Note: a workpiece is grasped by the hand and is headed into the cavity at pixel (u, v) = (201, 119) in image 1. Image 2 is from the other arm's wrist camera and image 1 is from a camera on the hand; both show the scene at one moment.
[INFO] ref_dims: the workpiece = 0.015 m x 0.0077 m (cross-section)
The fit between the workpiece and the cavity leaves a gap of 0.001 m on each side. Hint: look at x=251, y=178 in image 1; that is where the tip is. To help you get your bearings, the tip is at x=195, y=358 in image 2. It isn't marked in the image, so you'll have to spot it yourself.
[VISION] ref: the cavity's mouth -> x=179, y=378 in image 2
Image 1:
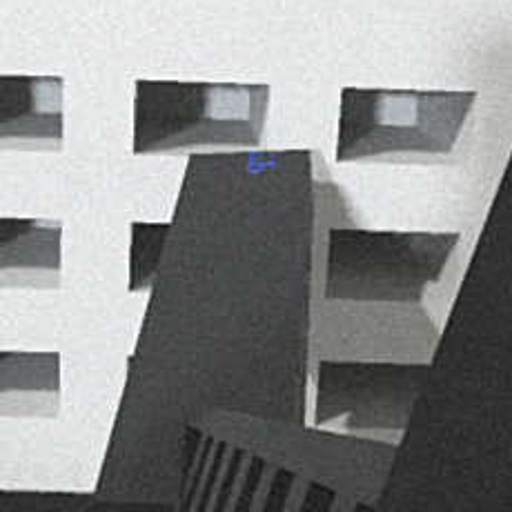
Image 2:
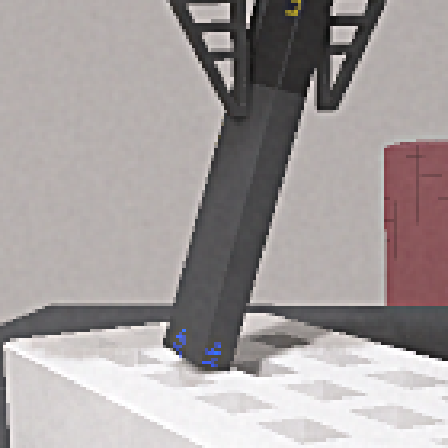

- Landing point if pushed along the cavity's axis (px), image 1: x=250, y=173
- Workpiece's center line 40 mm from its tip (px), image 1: x=219, y=388
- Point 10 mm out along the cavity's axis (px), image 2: x=177, y=330
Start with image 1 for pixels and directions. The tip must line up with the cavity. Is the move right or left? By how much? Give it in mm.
Left, 6.4 mm
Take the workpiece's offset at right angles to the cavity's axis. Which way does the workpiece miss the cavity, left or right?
right
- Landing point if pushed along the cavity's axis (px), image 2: x=195, y=369
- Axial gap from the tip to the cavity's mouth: 2.4 mm
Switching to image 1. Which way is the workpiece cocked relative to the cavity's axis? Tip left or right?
Right
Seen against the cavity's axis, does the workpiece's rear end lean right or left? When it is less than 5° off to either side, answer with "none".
Left
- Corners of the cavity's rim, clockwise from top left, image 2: x=141, y=374, x=183, y=369, x=218, y=383, x=174, y=388
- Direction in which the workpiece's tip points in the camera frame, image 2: [-0.24, 0.94, 0.23]
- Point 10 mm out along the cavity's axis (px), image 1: x=204, y=135
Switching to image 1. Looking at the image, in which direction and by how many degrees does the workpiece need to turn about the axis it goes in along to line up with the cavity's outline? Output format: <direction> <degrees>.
clockwise 8
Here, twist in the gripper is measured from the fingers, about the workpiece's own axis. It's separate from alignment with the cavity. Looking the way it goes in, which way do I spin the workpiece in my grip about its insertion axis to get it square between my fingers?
Clockwise
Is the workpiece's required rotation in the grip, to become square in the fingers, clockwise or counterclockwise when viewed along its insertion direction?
Clockwise
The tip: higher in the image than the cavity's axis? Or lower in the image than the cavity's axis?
Lower
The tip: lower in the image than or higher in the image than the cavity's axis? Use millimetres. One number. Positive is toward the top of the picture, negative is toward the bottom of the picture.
-7.0
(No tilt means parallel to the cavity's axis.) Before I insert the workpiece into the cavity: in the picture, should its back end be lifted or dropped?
Lifted
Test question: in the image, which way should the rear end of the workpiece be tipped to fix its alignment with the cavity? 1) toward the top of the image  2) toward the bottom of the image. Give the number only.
1
